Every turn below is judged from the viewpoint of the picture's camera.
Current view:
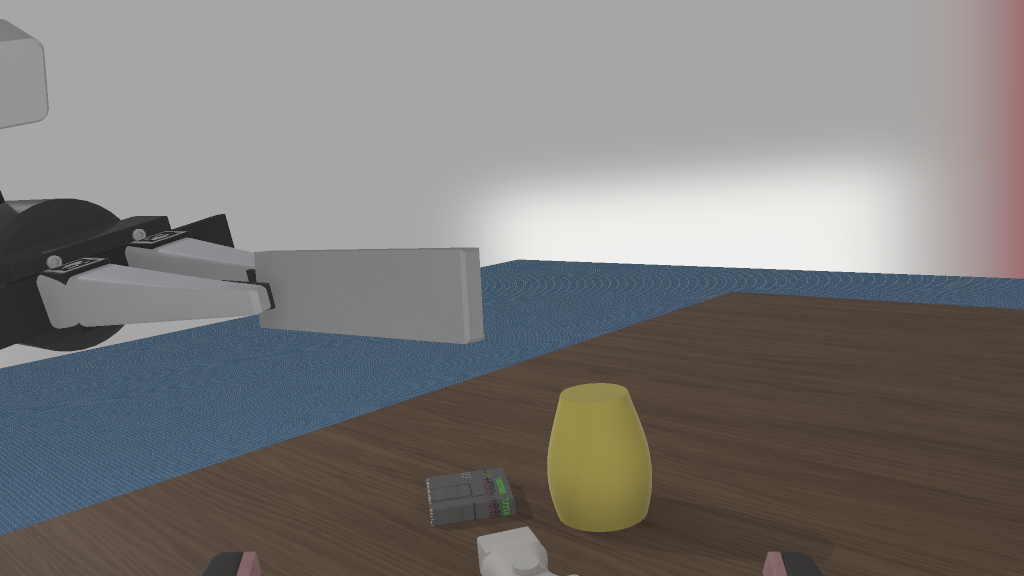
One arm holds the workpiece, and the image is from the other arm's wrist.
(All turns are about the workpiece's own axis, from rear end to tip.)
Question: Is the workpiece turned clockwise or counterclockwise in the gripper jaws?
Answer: clockwise
